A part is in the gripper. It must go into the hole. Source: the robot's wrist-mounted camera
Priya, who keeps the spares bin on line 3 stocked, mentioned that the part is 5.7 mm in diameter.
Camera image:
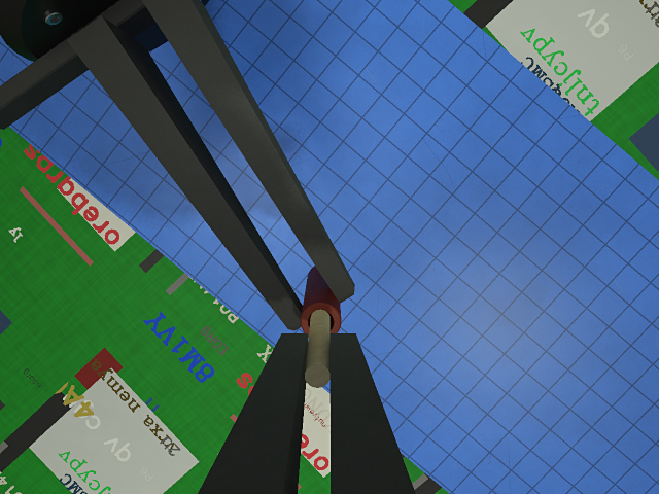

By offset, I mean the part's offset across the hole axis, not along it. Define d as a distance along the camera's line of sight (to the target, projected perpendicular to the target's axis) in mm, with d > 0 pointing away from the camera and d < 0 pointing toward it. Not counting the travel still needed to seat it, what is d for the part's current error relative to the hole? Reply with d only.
-1.5
